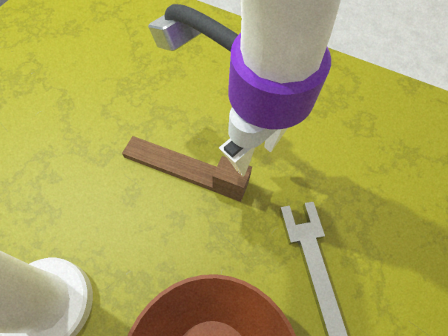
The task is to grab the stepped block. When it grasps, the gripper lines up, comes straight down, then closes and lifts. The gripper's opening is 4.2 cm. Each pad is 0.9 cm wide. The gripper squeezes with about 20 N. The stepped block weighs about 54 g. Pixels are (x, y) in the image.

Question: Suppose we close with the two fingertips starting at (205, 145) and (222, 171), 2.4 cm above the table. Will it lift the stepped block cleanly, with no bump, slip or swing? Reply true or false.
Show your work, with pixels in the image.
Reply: Way in: a finger hits the stepped block at (225, 162).
Answer: false
